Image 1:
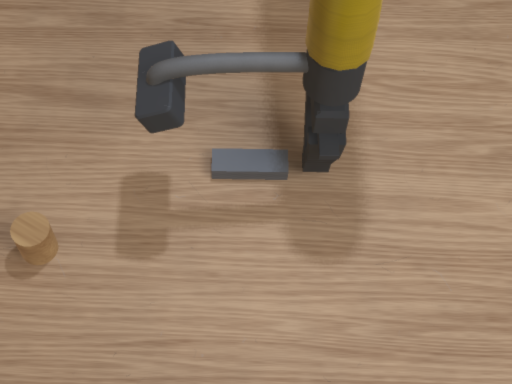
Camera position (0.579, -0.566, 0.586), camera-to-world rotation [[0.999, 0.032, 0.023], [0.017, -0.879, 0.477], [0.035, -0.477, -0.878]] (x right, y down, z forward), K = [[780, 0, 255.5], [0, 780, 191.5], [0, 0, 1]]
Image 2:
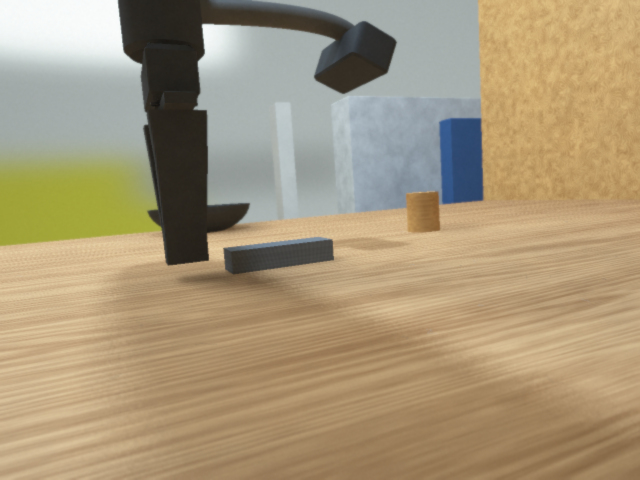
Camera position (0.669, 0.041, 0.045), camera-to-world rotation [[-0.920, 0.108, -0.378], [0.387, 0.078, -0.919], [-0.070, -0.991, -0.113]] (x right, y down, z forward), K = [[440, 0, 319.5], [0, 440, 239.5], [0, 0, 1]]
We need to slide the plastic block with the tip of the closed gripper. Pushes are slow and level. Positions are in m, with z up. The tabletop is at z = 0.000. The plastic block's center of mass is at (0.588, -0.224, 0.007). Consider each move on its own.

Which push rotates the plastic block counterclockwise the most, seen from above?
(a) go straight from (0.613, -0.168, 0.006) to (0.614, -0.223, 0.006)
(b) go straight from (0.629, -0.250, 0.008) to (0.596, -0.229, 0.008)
(b)
